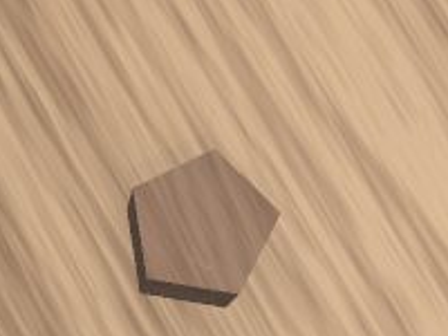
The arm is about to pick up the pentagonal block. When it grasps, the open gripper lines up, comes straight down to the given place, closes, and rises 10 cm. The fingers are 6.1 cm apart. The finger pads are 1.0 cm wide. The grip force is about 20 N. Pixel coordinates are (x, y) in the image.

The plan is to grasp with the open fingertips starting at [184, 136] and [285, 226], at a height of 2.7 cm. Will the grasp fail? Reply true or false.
false
